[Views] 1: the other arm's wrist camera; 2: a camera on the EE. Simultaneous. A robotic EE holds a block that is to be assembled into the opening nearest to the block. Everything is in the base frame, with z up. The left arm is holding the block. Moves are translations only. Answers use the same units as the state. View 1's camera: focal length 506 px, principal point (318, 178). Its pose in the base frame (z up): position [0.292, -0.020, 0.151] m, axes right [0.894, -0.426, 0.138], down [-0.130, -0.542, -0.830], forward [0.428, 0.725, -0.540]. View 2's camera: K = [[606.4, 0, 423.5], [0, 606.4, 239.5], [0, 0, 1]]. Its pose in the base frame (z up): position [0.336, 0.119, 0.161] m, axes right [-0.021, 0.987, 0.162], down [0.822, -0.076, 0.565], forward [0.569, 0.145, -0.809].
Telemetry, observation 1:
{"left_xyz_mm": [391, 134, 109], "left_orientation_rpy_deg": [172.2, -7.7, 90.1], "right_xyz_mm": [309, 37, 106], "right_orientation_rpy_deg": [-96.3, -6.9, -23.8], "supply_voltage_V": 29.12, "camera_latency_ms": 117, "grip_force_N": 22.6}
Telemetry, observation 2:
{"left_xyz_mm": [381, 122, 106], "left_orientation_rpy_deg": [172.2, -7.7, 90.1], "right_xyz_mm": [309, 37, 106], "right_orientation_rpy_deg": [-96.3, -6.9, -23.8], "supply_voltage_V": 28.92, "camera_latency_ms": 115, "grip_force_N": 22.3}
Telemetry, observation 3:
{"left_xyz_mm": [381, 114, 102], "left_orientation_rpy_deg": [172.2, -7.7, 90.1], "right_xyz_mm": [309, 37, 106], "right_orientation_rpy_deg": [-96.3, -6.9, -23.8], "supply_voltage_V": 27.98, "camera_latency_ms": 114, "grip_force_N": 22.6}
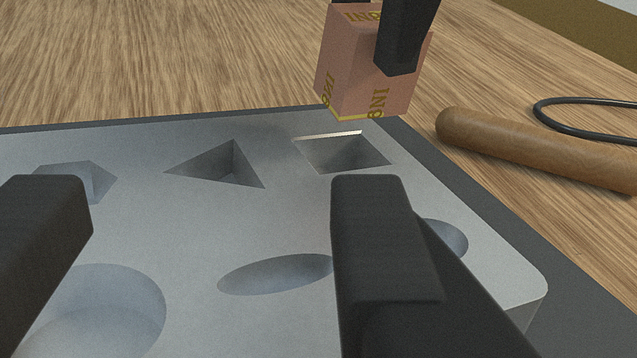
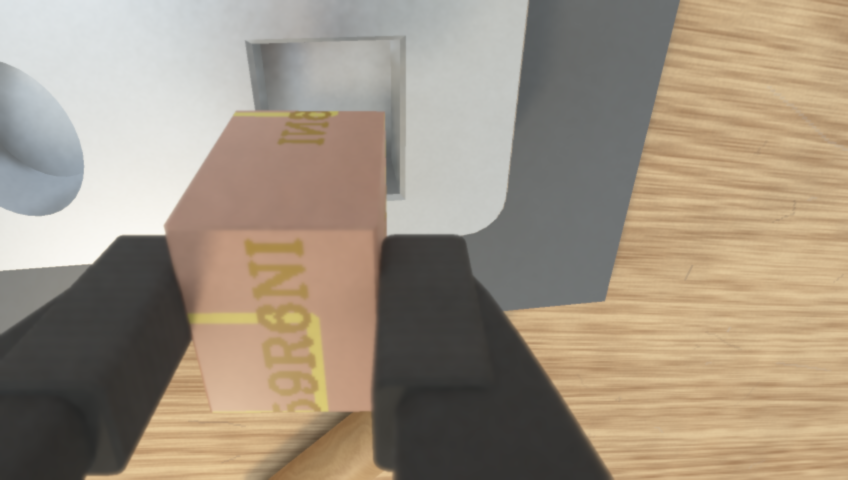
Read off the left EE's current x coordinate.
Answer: 381 mm
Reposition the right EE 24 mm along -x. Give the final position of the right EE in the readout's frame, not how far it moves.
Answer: [285, 37, 106]
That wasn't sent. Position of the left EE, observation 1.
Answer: [391, 134, 109]
